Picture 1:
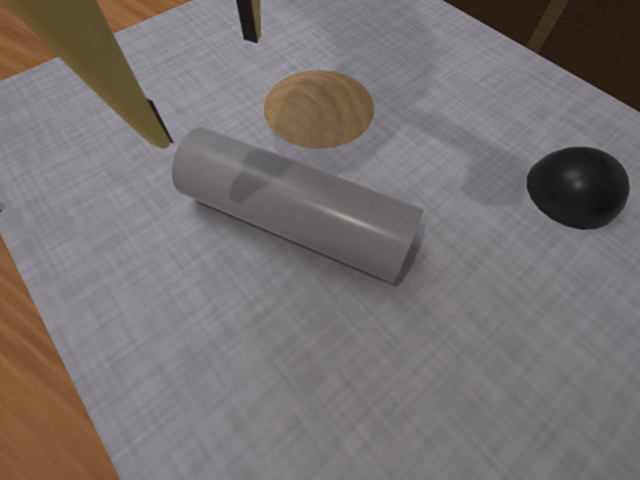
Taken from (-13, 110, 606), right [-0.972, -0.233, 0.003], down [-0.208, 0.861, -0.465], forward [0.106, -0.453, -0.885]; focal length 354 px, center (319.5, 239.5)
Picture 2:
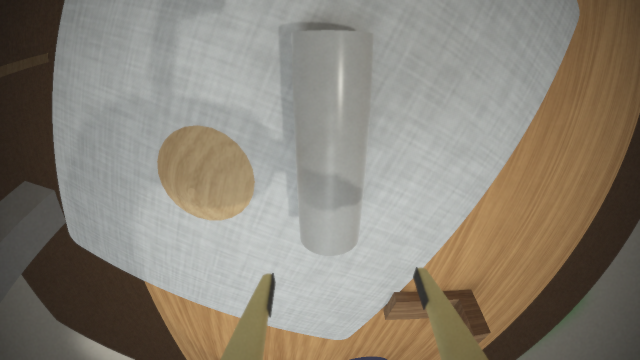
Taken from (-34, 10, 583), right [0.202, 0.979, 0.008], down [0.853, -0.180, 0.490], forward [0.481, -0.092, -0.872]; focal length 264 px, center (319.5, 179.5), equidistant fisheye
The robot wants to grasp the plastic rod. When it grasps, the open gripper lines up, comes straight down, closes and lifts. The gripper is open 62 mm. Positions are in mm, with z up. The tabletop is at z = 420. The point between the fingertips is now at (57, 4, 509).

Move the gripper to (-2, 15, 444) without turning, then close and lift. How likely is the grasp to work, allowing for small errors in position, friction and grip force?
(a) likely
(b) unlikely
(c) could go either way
a
